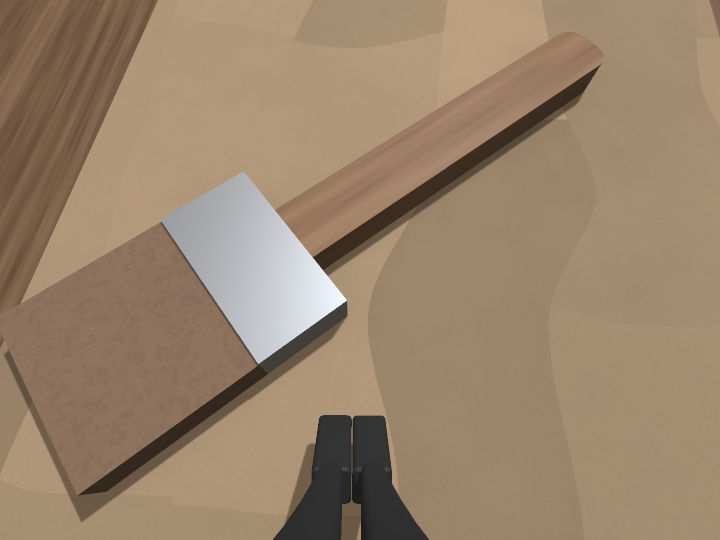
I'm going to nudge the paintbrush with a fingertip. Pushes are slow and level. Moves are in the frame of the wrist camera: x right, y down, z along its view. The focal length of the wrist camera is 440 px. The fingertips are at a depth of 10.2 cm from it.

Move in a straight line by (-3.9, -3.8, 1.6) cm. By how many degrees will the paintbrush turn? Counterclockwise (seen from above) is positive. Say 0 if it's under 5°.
-19

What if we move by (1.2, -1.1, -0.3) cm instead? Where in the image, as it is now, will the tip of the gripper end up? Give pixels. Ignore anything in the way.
(406, 384)
